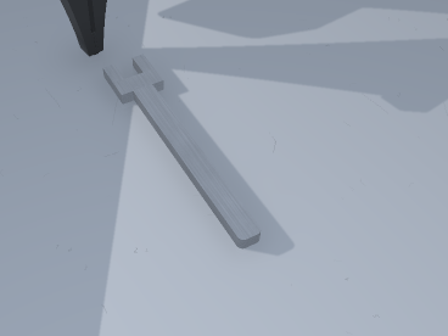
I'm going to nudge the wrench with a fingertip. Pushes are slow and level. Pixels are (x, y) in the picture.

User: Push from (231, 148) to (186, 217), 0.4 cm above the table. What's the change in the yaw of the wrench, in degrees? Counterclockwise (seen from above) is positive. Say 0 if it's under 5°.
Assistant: -20
